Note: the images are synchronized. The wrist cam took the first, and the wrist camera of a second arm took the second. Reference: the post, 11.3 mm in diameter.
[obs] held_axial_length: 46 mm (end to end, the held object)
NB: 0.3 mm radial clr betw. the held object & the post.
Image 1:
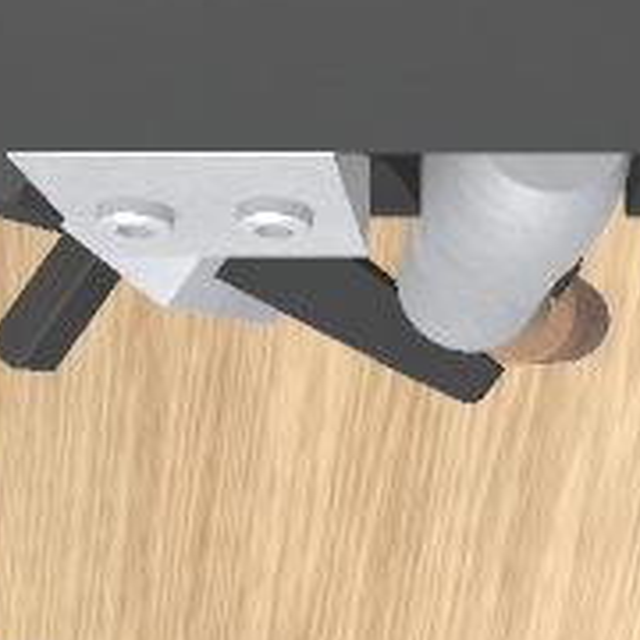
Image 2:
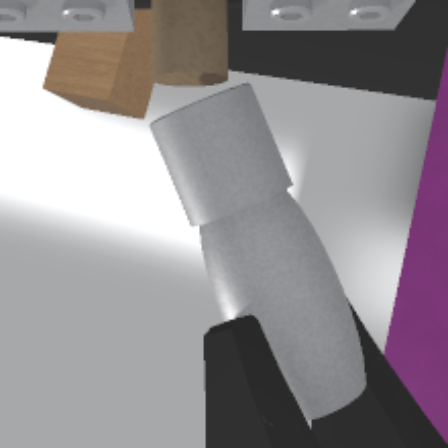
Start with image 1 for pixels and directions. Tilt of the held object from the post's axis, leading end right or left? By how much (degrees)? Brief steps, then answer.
Leading end at (468, 283)
30 mm back along its center line: (515, 187)
If it were straight, that would be at (415, 266)
The difference has a component of 95.8 px right
At about 10.71 px/mm, that's 95.8 / 10.71 = 8.9 mm
Its back end leans asin(8.9 / 30) = 17° that way, so its leading end points left
=> Left, 17°
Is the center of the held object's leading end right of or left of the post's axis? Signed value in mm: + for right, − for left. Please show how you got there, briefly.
Leading end at (468, 283), post at (455, 287)
Gap along the axis ≈ 3.3 mm
Pushed straight on, it lands at (472, 285)
Its miss has a component of 17.2 px right
Scale that way ≈ 8.51 px/mm
Offset = 17.2 / 8.51 = 2.0 mm
=> +2.0
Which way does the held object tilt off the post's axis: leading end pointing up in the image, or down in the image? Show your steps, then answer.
Leading end at (468, 283)
30 mm back along its center line: (515, 187)
If it were straight, that would be at (415, 266)
The difference has a component of 80.3 px up in the image
At about 10.84 px/mm, that's 80.3 / 10.84 = 7.4 mm
Its back end leans asin(7.4 / 30) = 14° that way, so its leading end points down in the image
=> Down
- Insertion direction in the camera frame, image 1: [0.10, -0.05, 0.99]
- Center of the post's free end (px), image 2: (189, 79)
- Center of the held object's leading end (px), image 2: (199, 103)
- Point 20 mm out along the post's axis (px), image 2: (190, 217)
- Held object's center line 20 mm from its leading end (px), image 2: (251, 229)
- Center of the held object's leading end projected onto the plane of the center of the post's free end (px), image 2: (199, 81)
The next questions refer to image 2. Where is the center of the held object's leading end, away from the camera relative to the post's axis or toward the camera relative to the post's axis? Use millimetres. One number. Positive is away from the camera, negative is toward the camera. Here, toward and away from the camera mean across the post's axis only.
+1.5
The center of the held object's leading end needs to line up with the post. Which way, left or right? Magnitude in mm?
Left, 1.4 mm
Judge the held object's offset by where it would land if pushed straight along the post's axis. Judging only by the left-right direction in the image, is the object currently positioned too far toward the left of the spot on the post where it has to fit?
No
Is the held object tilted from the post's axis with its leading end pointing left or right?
Left
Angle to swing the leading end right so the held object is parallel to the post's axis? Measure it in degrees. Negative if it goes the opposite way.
+22
